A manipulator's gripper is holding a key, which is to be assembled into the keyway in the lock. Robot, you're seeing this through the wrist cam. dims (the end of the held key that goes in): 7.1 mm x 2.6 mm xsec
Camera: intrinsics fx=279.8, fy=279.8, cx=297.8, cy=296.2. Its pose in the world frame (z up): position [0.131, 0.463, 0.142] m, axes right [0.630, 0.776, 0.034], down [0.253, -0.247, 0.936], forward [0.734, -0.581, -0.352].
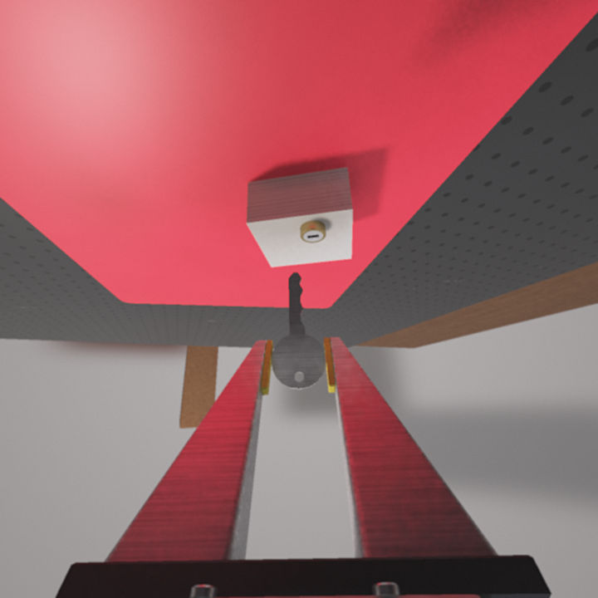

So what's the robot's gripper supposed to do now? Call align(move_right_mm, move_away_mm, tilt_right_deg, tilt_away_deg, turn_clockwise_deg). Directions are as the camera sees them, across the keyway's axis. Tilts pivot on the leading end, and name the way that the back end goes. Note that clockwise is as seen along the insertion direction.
align(10.8, 39.0, 0, 1, -6)
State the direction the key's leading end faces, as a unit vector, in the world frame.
[0.01, -0.01, -1.00]
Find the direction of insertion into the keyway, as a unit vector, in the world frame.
[0.00, 0.00, -1.00]
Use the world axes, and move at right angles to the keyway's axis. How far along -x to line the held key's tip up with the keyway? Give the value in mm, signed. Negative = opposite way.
-37.8
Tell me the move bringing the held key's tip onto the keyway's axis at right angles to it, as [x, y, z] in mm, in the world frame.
[37.8, -14.3, 0.0]
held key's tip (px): (295, 273)
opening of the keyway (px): (313, 236)
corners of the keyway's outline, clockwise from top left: (307, 235), (318, 234), (319, 236), (307, 238)
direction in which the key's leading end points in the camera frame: [-0.04, -0.93, 0.37]
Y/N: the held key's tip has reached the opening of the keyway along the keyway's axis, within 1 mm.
no
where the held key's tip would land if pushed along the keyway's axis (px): (293, 197)
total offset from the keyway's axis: 40.5 mm
